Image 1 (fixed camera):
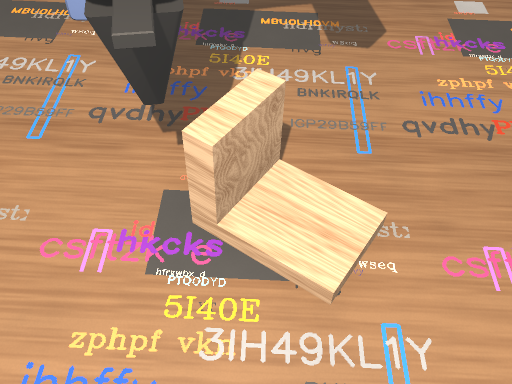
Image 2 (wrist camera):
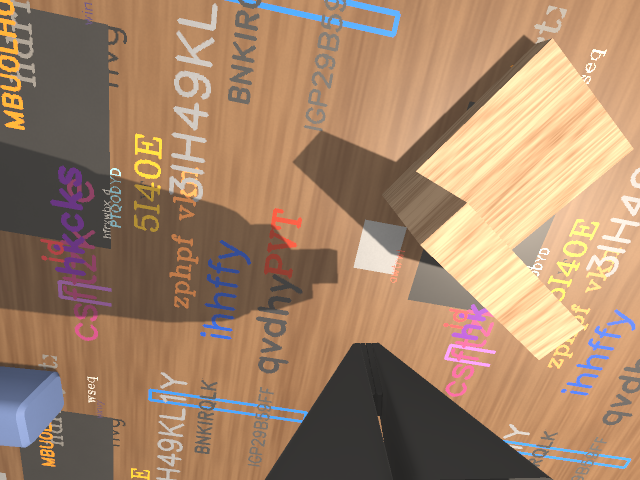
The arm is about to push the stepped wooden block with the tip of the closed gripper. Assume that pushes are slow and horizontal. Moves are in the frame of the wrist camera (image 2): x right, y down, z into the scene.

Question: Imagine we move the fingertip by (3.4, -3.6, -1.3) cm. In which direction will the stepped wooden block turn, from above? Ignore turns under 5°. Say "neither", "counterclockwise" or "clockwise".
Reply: neither
